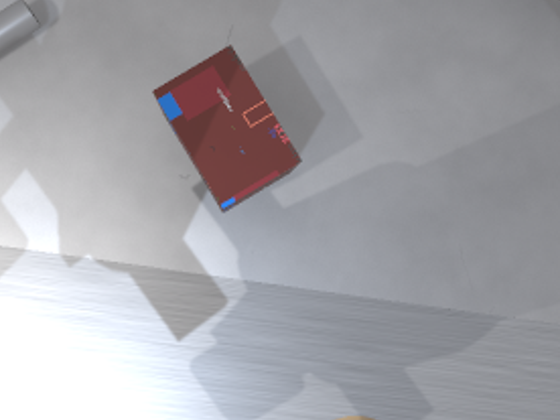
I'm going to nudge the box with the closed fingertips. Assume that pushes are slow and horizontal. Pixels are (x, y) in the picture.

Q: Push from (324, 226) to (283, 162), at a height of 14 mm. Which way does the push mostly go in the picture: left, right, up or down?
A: up

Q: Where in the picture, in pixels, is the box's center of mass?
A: (226, 136)

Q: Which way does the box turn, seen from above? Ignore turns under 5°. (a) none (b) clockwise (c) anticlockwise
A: c
